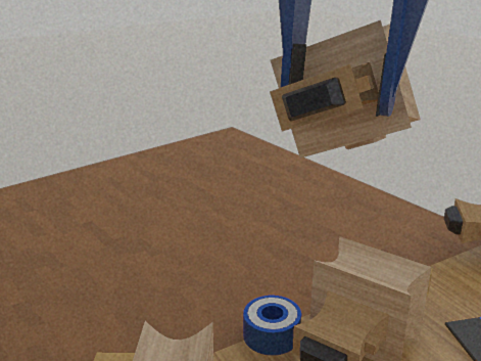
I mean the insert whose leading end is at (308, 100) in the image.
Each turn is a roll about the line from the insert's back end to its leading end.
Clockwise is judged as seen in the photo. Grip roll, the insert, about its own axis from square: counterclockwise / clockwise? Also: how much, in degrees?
Counterclockwise, 25°
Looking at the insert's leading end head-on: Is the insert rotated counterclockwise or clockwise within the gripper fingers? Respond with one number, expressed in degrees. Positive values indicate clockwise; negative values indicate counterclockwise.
-25
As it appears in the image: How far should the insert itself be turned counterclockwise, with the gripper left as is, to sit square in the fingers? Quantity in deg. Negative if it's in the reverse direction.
-25
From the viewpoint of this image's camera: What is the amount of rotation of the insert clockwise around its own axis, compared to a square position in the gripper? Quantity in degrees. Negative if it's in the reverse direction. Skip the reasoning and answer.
-25
